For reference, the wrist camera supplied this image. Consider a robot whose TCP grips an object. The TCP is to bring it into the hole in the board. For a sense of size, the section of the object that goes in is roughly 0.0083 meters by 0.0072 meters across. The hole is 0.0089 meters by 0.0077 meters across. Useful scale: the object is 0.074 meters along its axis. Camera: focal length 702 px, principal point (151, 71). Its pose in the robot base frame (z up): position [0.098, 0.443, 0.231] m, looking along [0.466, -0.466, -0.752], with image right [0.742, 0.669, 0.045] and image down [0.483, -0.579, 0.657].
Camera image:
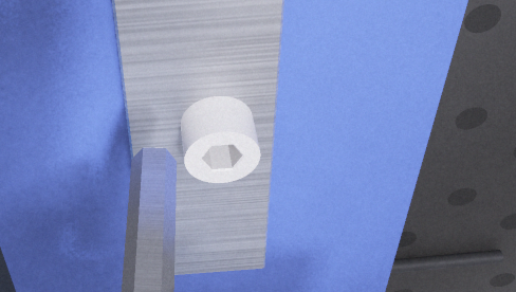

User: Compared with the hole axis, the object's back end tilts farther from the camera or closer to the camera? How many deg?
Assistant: Farther, 3°
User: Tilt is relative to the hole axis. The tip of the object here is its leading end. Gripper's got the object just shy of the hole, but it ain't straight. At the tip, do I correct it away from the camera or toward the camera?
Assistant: Away
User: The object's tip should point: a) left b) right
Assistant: a
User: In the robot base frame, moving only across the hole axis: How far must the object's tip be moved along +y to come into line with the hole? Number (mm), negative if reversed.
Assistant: -3
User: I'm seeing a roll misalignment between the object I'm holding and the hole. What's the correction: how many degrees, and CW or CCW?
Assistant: 5° CCW
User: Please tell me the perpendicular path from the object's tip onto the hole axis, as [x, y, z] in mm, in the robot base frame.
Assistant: [23.3, -2.6, 0.0]
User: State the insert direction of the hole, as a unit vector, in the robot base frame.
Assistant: [0.00, 0.00, -1.00]
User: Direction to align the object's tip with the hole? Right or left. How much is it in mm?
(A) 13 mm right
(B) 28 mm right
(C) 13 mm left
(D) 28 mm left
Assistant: A
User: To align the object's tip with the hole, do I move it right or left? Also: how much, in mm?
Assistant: Right, 13 mm
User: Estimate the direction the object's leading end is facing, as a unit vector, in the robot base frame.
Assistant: [0.03, 0.10, -0.99]
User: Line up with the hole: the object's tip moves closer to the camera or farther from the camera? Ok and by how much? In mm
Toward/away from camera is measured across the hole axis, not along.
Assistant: Farther, 19 mm
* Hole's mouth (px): (222, 158)
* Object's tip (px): (154, 158)
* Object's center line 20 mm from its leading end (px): (149, 254)
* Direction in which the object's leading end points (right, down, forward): [0.04, -0.70, 0.72]
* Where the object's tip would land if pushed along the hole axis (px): (150, 102)
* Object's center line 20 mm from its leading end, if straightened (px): (160, 250)
